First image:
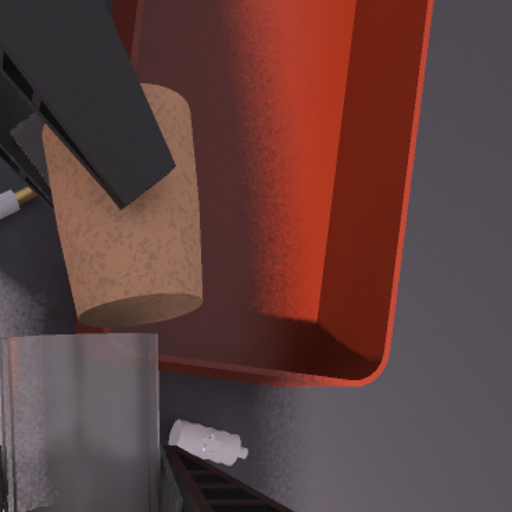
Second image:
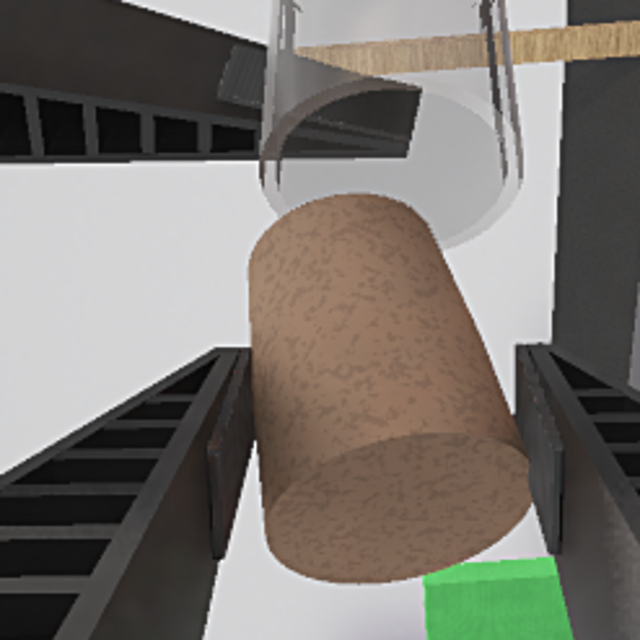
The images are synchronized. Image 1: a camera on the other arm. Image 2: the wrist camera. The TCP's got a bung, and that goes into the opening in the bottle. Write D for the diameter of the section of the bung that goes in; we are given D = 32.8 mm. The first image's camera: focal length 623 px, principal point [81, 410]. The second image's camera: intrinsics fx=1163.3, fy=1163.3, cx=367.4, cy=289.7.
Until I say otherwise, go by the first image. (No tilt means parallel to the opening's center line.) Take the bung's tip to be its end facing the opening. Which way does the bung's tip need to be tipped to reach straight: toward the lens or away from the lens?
Away from the lens, by 9.7°.
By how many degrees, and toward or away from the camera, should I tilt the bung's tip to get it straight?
9.7 degrees, away from the camera.
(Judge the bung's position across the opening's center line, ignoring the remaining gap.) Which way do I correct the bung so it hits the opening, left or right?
left
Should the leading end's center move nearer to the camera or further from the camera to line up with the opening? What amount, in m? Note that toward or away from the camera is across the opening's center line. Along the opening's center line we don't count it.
further, 0.005 m
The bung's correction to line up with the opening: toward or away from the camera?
Away
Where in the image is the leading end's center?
[140, 311]
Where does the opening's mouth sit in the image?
[77, 336]
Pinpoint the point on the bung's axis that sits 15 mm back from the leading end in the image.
[131, 248]
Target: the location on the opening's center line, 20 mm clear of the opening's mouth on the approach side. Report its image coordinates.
[75, 251]
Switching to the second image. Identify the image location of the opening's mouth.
[391, 175]
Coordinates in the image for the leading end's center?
[342, 263]
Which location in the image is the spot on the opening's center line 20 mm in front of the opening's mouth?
[394, 285]
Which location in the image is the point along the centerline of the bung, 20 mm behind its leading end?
[367, 366]
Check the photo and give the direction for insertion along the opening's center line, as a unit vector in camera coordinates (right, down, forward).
[0.00, -0.79, 0.61]
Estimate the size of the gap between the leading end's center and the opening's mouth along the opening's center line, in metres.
0.005 m
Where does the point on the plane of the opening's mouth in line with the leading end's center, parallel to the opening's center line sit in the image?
[342, 237]
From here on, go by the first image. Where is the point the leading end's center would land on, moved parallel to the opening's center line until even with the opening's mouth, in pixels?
[140, 334]
